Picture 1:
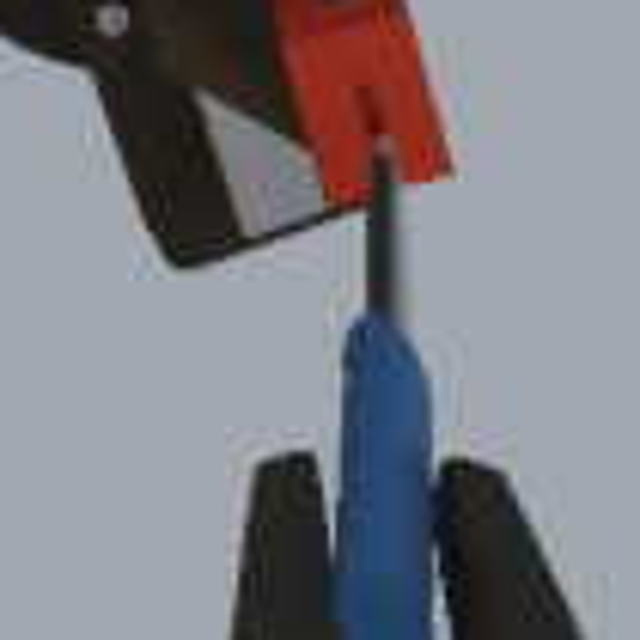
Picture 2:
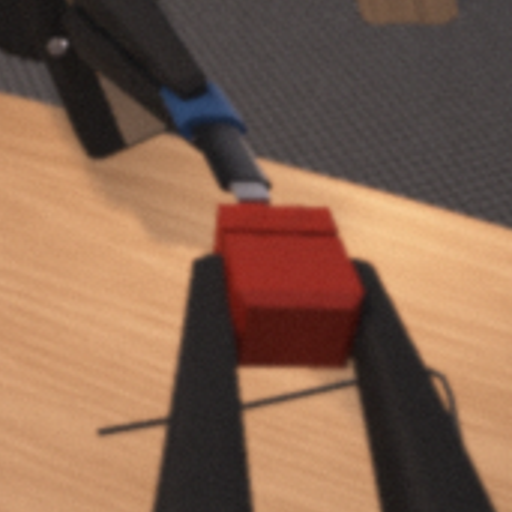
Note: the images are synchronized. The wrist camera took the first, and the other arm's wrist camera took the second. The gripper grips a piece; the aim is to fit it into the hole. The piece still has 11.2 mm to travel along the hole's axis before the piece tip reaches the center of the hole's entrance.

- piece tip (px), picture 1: (389, 162)
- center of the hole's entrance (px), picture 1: (370, 112)
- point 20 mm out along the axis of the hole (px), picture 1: (389, 195)
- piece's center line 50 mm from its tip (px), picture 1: (386, 505)
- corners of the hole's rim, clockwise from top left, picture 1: (353, 85), (369, 81), (386, 138), (370, 143)
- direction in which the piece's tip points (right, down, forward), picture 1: [0.19, -0.61, 0.77]
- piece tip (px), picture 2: (254, 201)
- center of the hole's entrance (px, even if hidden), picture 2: (269, 241)
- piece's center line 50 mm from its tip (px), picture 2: (200, 108)
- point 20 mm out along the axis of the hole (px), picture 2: (251, 179)
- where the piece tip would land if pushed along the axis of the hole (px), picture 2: (264, 237)
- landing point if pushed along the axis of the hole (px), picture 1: (378, 117)
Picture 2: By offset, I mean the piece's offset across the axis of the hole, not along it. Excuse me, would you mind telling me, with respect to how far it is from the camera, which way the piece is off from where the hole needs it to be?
Too near the camera
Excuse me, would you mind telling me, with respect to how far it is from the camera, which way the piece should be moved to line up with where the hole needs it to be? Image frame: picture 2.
Farther from the camera
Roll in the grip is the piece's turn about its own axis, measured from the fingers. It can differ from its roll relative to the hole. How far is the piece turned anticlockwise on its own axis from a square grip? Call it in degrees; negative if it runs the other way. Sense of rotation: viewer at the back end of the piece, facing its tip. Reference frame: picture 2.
22
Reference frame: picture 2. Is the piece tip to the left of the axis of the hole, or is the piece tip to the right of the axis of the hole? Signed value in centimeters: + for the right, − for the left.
-0.05
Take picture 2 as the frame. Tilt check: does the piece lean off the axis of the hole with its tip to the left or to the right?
right
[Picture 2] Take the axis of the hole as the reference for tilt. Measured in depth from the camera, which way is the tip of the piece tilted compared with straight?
Toward the camera
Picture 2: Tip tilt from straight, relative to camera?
5° toward the camera.
